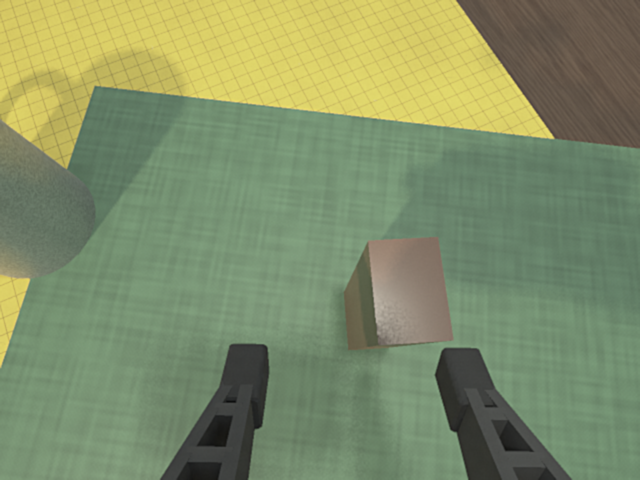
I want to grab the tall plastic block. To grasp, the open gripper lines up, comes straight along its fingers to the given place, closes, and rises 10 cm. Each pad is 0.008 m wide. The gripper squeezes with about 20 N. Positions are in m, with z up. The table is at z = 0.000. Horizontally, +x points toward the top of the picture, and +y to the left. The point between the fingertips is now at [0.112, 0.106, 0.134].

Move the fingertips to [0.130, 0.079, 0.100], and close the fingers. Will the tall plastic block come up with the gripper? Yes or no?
Yes

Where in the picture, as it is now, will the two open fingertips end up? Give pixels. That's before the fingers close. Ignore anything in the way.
[358, 302] and [479, 304]

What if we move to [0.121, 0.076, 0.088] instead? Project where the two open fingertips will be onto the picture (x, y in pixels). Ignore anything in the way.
[363, 333] and [477, 335]

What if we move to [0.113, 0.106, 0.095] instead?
[281, 356] and [403, 358]

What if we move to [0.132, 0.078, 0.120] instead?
[370, 286] and [510, 289]

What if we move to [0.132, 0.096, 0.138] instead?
[308, 274] and [474, 277]
